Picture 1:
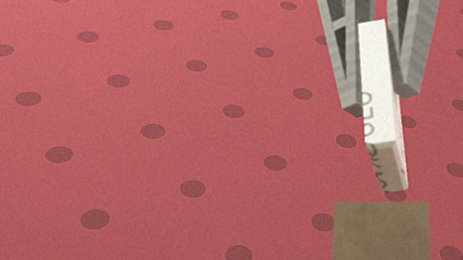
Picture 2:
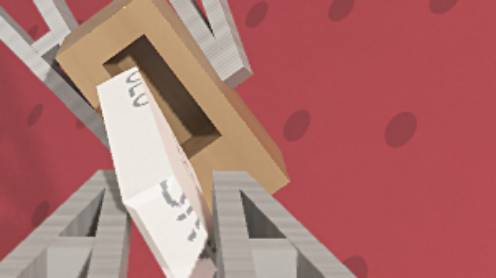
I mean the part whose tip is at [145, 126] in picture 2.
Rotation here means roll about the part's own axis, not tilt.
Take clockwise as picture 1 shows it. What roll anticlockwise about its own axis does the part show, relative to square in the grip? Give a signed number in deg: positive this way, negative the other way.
-27

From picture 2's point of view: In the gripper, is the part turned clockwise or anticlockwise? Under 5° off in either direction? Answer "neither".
anticlockwise

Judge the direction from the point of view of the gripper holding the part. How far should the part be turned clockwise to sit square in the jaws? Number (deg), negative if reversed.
27

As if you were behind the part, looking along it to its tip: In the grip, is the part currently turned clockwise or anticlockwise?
anticlockwise
